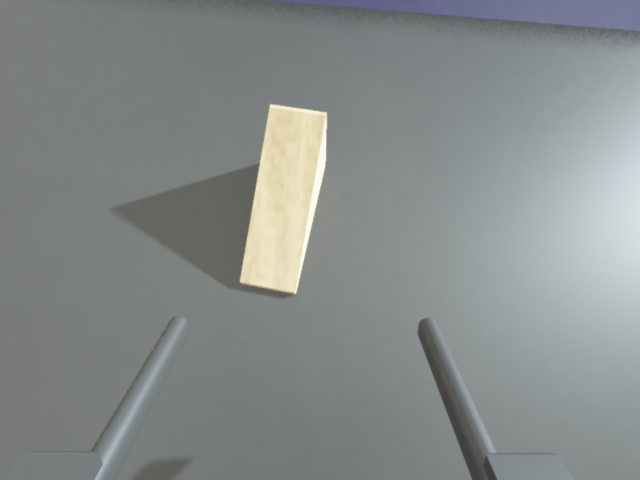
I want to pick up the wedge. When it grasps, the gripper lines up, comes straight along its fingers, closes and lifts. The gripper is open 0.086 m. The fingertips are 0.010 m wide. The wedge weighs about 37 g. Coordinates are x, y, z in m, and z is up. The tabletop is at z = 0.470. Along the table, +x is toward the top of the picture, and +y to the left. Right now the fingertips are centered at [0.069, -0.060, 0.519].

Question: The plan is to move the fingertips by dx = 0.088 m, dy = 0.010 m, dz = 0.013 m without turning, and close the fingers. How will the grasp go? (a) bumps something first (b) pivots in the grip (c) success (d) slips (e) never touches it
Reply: e

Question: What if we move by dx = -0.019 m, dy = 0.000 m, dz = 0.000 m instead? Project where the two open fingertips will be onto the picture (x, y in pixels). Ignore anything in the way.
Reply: [180, 379] and [423, 381]

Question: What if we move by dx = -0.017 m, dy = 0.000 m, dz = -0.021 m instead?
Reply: [199, 379] and [409, 380]

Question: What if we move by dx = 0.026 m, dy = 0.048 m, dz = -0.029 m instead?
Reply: [115, 284] and [295, 285]
